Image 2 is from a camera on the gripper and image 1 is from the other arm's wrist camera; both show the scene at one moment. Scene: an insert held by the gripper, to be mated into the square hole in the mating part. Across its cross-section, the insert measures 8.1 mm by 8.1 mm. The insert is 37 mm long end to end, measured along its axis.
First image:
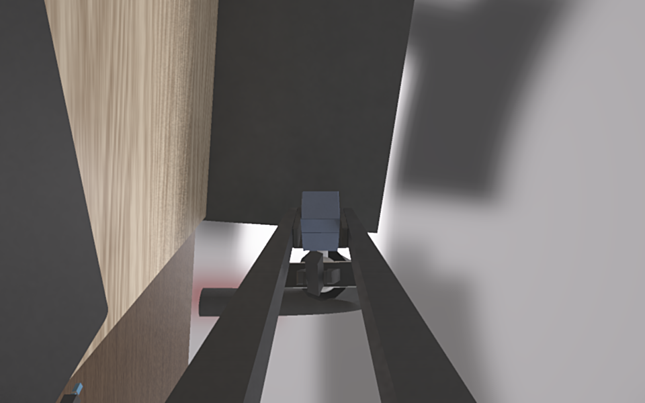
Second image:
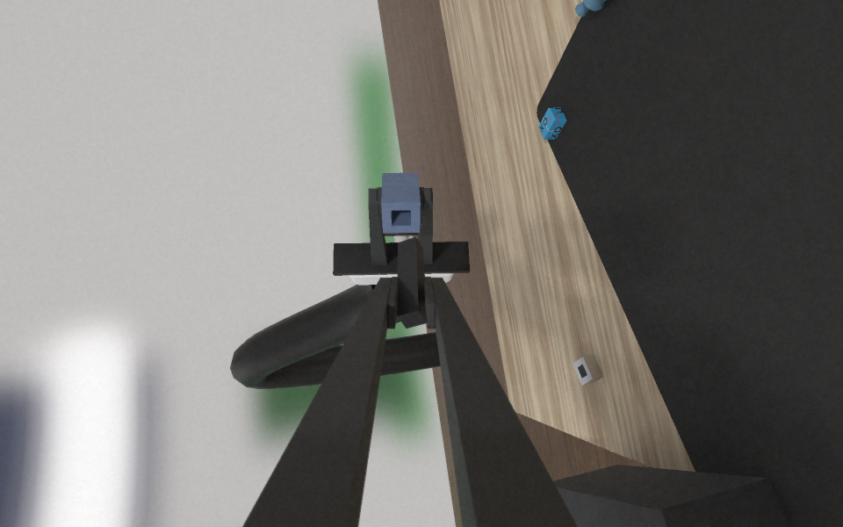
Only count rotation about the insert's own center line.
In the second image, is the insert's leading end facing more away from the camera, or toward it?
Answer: away
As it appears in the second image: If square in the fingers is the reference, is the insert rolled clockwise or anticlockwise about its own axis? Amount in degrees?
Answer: anticlockwise, 23°
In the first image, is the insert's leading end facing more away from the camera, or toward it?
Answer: toward
